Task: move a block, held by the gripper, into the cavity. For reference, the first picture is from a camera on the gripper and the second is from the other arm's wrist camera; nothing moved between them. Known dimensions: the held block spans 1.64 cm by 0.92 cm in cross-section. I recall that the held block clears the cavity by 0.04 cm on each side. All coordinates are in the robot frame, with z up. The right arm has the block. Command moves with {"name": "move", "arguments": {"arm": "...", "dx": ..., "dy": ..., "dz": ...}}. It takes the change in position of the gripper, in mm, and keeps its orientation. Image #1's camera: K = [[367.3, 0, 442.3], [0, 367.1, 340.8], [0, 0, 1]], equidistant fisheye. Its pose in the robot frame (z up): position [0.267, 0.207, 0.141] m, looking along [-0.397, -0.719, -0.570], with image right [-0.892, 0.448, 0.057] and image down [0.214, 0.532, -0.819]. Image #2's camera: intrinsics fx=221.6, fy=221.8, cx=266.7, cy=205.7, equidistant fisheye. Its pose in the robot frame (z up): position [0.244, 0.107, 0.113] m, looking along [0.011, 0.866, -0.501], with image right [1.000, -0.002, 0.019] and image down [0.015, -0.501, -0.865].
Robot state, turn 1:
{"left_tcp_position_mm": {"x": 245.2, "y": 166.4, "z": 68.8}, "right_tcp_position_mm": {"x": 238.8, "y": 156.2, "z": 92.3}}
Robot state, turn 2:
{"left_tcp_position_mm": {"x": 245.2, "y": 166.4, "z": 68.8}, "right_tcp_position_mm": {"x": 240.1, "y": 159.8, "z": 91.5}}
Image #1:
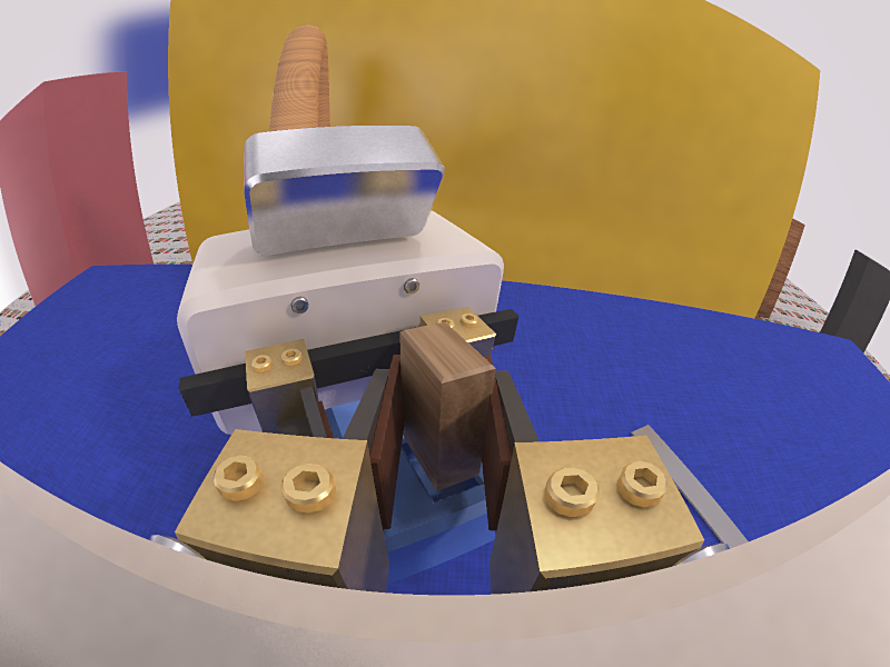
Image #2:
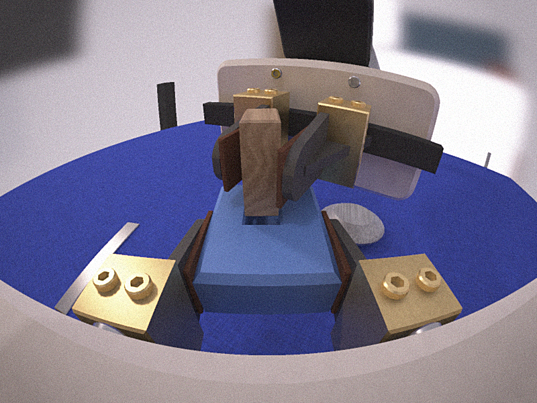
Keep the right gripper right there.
{"name": "move", "arguments": {"arm": "right", "dx": 0.0, "dy": 0.0, "dz": 0.0}}
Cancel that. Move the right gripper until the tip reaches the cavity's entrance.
{"name": "move", "arguments": {"arm": "right", "dx": 0.2, "dy": 0.0, "dz": -1.6}}
